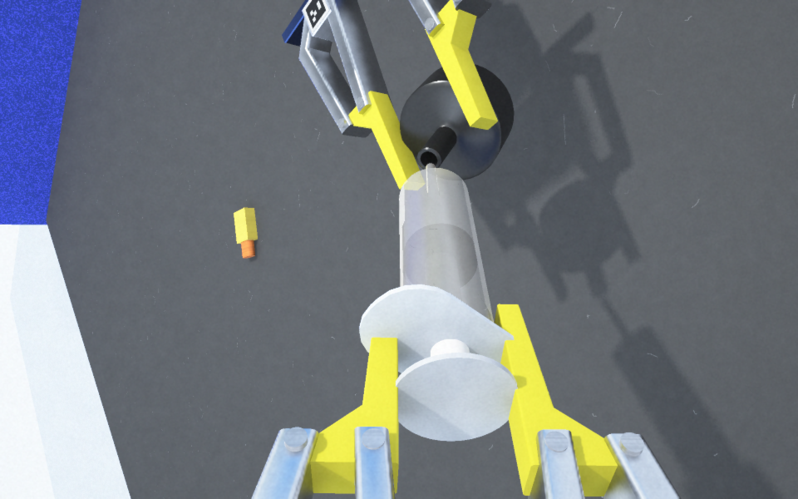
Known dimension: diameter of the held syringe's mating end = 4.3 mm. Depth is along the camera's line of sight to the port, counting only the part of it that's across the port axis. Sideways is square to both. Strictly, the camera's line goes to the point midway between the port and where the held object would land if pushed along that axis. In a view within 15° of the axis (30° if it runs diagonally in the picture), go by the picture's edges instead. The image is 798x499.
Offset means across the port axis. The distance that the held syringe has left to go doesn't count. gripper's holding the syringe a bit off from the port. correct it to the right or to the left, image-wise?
to the left
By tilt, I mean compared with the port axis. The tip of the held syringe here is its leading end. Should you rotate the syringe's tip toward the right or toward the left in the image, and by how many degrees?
Toward the right, 19°
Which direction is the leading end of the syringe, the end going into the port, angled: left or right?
left
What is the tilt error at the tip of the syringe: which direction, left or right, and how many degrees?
Left, 19°
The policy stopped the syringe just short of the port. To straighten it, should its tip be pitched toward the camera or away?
Its tip should be pitched toward the camera.
